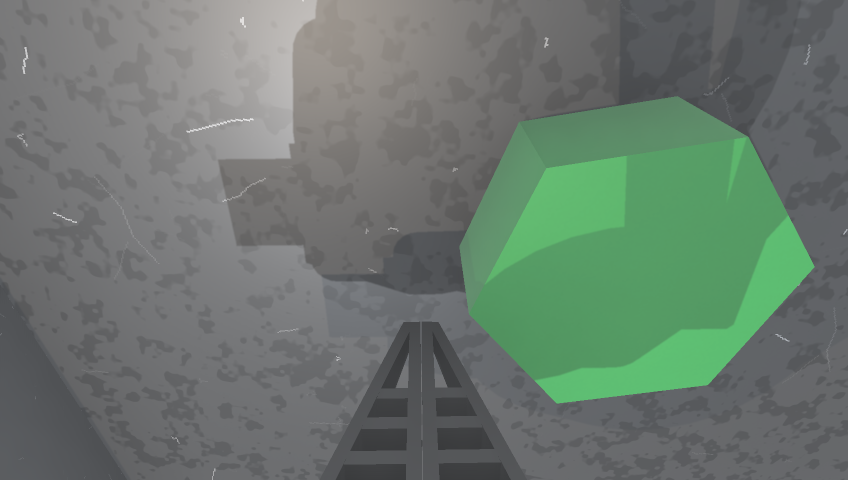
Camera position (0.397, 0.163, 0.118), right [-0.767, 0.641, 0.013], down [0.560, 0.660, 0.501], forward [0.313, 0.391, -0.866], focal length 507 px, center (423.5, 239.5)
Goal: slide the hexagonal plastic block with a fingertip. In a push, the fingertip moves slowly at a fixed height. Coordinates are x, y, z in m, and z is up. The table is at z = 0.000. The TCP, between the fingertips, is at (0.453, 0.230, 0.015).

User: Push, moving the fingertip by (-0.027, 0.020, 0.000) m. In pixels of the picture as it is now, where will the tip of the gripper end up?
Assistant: (547, 322)

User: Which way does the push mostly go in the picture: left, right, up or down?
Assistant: right

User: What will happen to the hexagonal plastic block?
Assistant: It slides, and turns counterclockwise by about 15° (seen from above).
